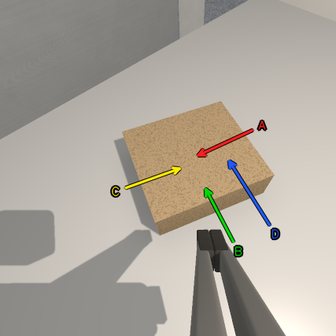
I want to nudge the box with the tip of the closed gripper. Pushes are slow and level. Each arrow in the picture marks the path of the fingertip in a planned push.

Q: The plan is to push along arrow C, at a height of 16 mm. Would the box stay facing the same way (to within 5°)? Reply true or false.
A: true

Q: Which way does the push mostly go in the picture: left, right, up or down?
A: right
